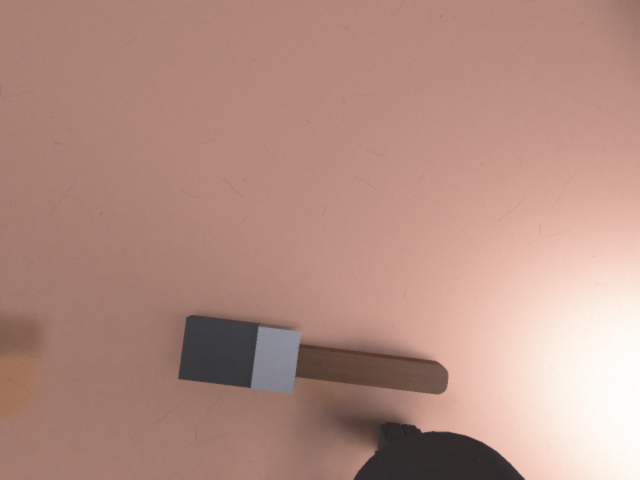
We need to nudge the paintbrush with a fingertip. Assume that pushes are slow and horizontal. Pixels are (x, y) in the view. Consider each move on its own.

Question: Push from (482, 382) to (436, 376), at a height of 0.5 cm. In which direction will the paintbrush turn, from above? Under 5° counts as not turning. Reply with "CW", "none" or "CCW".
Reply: none

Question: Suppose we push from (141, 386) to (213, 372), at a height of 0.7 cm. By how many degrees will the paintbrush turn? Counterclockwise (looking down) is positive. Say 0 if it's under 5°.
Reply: 0

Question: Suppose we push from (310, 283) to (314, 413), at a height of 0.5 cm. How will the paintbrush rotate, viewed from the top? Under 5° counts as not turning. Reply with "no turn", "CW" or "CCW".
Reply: CW
